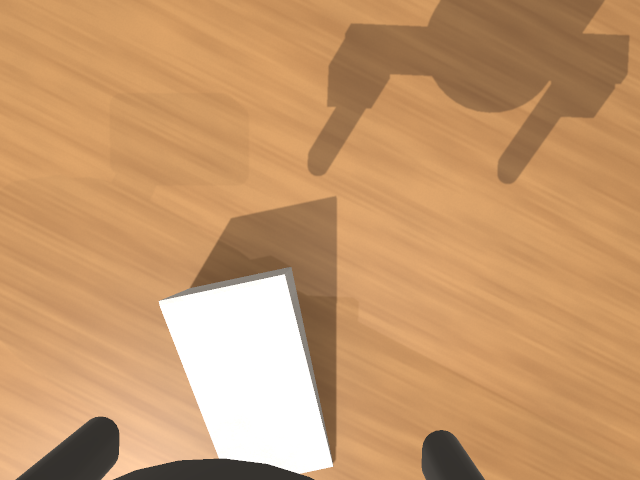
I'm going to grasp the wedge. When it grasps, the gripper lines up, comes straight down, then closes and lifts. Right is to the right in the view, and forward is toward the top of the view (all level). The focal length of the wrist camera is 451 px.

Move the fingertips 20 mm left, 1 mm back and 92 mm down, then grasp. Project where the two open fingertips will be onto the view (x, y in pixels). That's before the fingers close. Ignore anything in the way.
(165, 354) and (333, 360)

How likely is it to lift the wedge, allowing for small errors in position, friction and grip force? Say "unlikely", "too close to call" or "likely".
likely

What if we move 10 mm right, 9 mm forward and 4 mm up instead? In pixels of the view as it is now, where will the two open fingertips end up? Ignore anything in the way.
(155, 415) and (464, 427)

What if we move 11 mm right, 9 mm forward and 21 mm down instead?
(188, 382) and (442, 392)

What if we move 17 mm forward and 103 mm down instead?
(213, 310) and (372, 316)

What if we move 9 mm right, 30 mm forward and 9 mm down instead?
(166, 320) and (443, 331)

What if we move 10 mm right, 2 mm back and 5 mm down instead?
(166, 441) and (451, 452)
